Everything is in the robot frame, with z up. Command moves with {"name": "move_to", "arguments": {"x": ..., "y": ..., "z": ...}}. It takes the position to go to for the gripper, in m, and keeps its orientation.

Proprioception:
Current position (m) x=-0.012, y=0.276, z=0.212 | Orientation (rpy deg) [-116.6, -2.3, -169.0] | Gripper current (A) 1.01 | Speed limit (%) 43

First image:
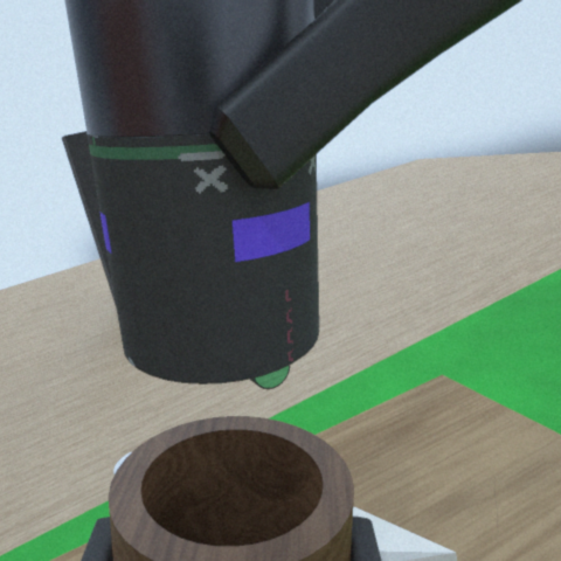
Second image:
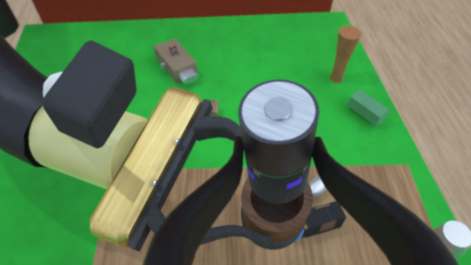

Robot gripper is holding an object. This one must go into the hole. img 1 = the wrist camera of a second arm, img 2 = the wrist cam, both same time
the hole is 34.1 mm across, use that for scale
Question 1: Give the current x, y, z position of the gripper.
x=-0.012, y=0.276, z=0.212
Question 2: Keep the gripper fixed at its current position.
{"name": "move_to", "arguments": {"x": -0.012, "y": 0.276, "z": 0.212}}
